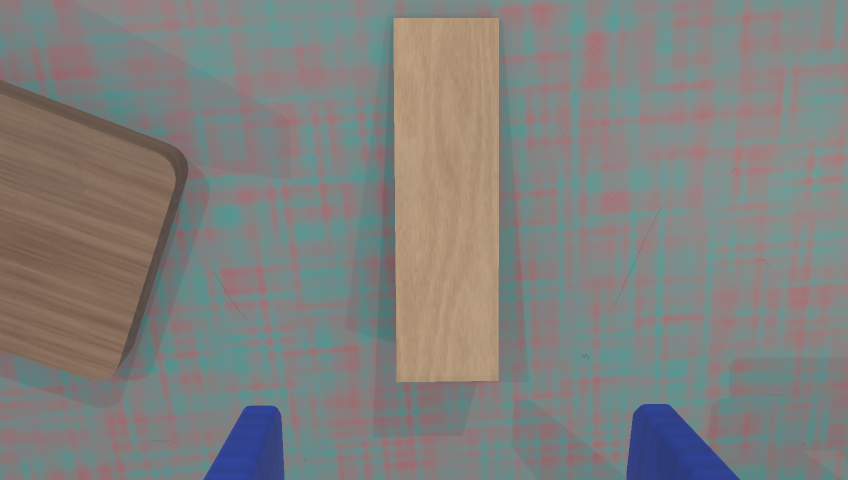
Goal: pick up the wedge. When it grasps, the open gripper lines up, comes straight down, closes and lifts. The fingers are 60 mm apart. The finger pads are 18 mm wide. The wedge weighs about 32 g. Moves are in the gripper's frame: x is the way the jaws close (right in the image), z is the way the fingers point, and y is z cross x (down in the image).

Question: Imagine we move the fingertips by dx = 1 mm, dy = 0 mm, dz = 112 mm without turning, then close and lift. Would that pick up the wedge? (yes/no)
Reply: yes

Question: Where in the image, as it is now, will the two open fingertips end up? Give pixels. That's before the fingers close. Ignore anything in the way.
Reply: (340, 244) and (528, 245)
